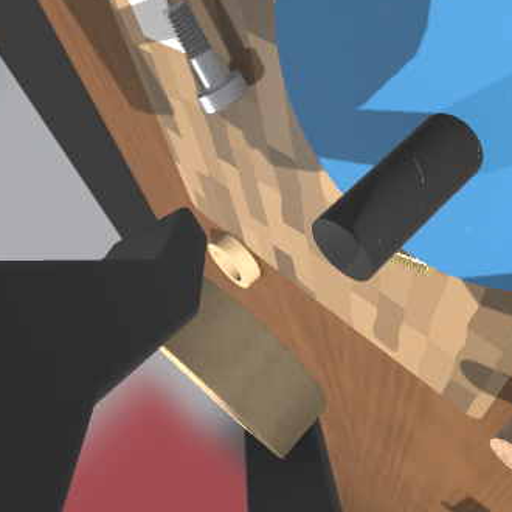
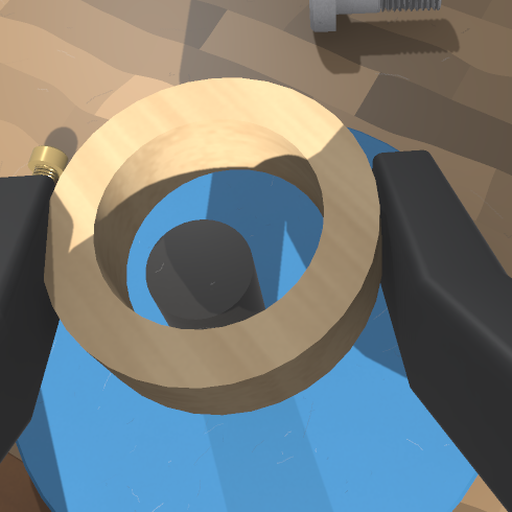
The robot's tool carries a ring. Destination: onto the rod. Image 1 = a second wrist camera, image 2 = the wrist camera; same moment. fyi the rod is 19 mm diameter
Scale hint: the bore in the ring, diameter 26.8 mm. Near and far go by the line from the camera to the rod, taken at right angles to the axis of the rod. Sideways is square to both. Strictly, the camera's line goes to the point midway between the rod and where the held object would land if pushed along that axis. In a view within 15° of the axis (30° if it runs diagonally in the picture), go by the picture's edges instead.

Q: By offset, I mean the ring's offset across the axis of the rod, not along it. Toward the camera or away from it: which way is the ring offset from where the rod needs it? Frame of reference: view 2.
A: Toward
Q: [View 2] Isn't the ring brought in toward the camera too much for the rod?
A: Yes
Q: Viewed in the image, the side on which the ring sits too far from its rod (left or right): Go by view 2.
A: Right
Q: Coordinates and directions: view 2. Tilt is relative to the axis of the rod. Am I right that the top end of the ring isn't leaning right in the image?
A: Yes
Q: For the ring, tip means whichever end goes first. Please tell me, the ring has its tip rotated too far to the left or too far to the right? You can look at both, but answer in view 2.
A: Too far to the right.
